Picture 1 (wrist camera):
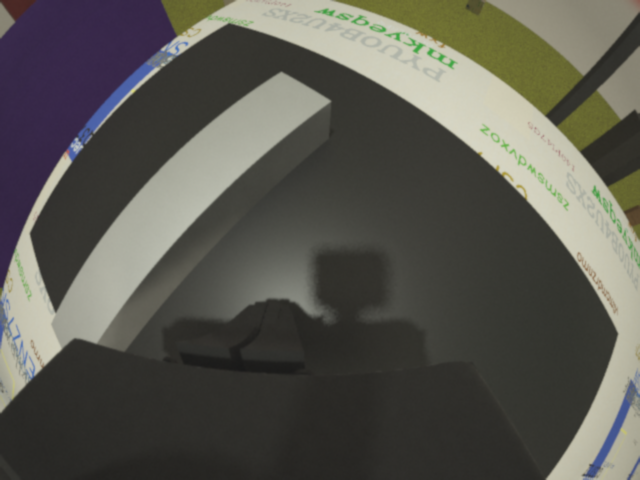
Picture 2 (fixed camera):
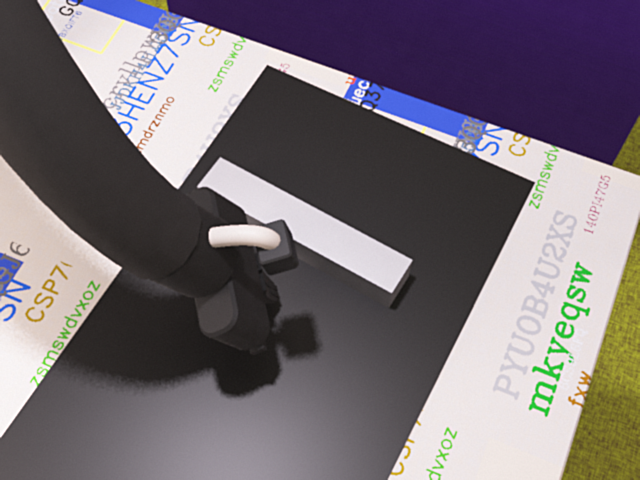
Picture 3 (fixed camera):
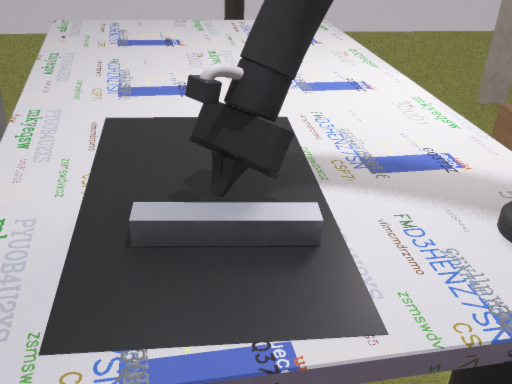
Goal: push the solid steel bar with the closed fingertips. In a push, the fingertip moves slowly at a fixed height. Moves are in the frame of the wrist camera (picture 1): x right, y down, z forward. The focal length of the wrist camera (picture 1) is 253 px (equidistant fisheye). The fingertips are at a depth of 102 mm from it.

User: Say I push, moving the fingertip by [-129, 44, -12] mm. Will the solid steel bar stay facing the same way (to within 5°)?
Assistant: No
